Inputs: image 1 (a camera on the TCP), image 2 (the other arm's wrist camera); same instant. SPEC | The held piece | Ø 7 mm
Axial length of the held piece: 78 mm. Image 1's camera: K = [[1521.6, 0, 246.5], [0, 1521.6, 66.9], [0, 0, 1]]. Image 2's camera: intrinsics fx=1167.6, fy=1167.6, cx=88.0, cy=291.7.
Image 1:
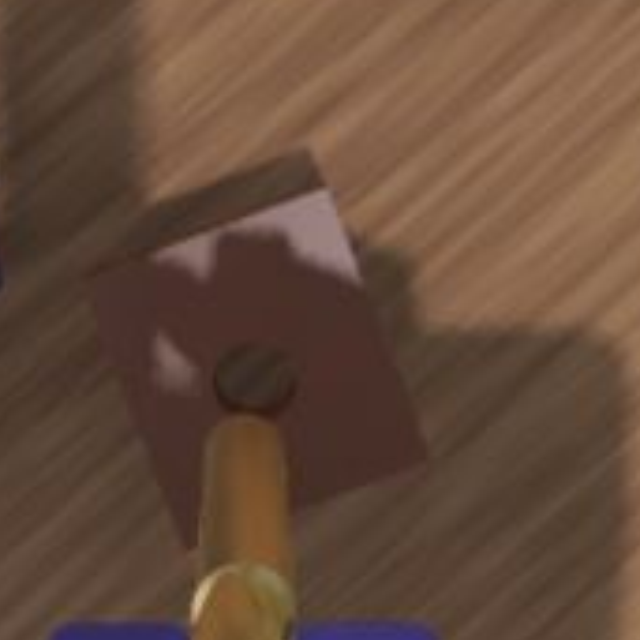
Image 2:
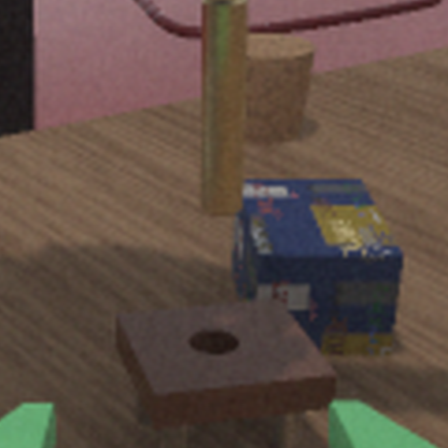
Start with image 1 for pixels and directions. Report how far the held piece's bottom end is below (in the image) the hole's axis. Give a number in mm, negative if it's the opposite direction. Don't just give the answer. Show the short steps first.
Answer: Leading end at (244, 449), hole at (254, 382)
Gap along the axis ≈ 24.8 mm
Pushed straight in, it lands at (250, 383)
Its miss has a component of 0.4 px down in the image
Scale that way ≈ 9.36 px/mm
Offset = 0.4 / 9.36 = 0.0 mm
Final answer: 0.0
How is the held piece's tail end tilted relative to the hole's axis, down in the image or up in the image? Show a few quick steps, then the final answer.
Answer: Leading end at (244, 449)
30 mm back along its center line: (244, 586)
If it were straight, that would be at (235, 571)
The difference has a component of 15.2 px down in the image
At about 14.09 px/mm, that's 15.2 / 14.09 = 1.1 mm
Its tail end leans asin(1.1 / 30) = 2° that way, so its leading end points up in the image
Final answer: Down
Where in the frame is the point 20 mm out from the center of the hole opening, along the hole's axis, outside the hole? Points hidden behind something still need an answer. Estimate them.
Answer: (250, 434)
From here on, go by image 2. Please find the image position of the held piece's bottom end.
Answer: (221, 209)
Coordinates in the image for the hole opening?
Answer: (214, 342)
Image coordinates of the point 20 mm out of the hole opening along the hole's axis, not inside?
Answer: (220, 236)
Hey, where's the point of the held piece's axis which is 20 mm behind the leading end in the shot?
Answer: (223, 92)
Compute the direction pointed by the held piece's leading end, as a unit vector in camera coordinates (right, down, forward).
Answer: [0.04, 0.88, 0.46]
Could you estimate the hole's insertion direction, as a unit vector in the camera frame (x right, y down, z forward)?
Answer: [0.00, 0.89, 0.45]
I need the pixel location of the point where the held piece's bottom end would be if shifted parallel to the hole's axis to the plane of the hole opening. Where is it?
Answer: (214, 340)
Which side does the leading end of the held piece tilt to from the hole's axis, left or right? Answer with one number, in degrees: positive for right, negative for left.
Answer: +2
